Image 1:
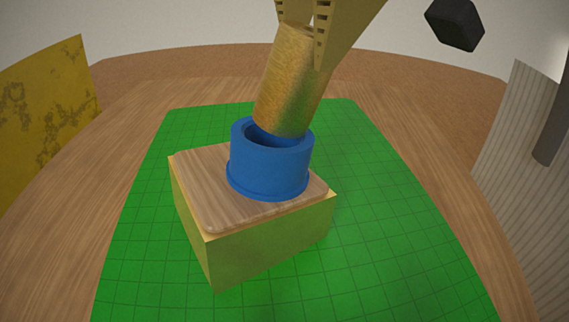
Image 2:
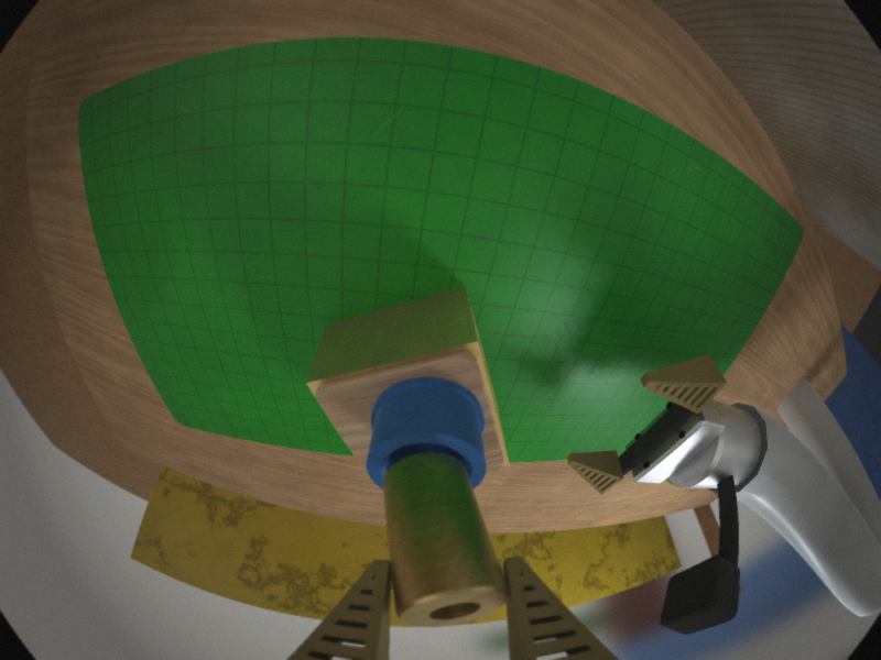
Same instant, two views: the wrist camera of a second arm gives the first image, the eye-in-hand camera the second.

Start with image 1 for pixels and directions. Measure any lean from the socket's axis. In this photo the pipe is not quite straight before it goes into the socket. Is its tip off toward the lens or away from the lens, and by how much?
Away from the lens, 7°
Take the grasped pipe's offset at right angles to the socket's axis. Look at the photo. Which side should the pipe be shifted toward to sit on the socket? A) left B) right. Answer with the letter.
A
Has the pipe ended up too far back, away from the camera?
Yes
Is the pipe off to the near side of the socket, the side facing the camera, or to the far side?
far
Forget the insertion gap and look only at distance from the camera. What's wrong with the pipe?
Too far from the camera.
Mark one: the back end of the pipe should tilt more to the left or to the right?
left
